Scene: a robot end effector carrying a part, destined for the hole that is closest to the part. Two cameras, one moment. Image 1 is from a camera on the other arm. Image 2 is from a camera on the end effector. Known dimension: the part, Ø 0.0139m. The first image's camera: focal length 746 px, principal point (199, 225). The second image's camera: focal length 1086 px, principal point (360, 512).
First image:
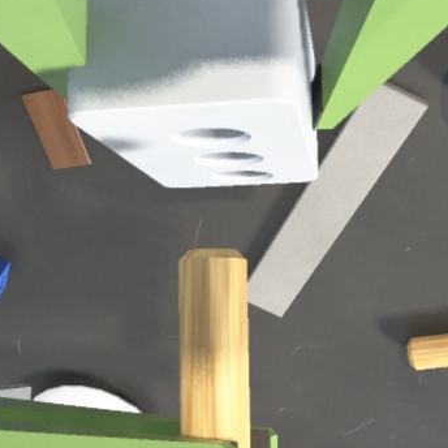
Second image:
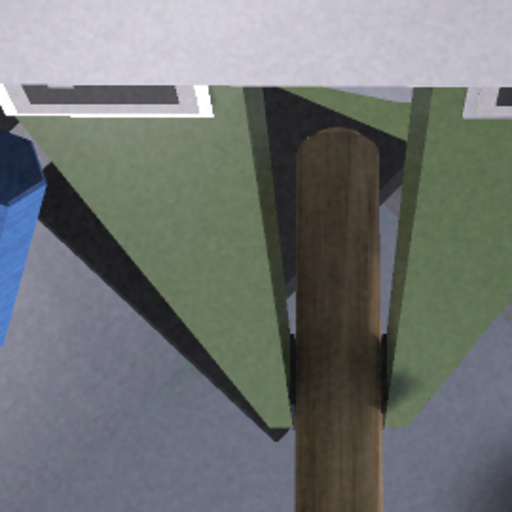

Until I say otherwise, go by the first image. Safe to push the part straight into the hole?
Yes. It's lined up and straight, so slide it straight in.
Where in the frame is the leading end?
(212, 250)
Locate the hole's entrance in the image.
(211, 138)
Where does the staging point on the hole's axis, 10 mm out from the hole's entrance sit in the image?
(211, 184)
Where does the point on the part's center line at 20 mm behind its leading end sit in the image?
(213, 348)
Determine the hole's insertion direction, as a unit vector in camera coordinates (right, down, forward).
[-0.01, -0.99, 0.13]
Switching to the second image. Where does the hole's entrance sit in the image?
(337, 21)
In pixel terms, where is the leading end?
(337, 143)
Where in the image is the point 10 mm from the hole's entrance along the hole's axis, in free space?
(337, 72)
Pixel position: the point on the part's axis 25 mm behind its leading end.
(338, 279)
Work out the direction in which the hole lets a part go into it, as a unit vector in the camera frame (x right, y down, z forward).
[-0.01, -0.98, 0.22]
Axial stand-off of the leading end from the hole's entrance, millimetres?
23.8 mm
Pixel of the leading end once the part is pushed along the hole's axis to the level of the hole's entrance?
(337, 21)
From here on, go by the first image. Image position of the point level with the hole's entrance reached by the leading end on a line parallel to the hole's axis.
(211, 138)
